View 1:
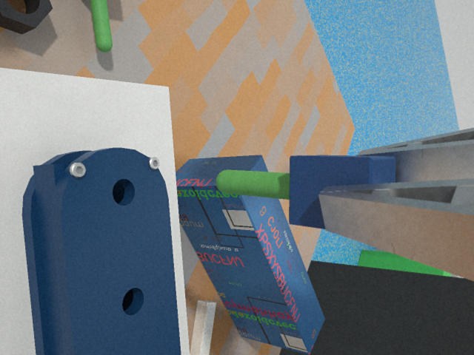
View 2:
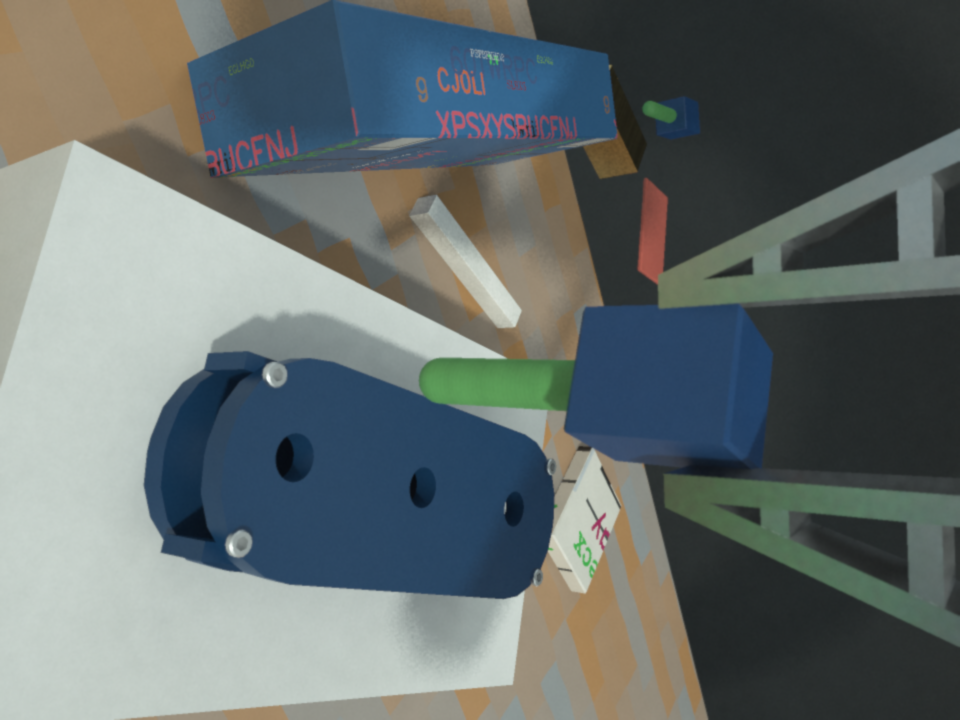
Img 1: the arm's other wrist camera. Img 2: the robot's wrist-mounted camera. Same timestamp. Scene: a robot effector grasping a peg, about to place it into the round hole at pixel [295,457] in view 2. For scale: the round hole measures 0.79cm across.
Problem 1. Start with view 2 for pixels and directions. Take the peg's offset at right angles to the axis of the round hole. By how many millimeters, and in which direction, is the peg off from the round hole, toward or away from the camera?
0.6 mm away from the camera

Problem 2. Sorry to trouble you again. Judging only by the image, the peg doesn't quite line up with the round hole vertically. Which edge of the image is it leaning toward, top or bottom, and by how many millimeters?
Top, 12.4 mm

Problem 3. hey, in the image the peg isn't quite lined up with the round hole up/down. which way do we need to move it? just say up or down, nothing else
down

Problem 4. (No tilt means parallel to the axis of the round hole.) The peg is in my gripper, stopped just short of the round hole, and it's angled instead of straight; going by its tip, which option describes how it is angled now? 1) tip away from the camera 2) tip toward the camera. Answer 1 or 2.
2

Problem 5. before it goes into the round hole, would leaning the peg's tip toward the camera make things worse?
yes

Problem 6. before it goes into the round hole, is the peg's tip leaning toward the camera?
yes

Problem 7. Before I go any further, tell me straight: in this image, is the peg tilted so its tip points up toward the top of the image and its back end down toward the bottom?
Yes

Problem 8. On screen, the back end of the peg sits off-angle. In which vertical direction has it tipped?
Down
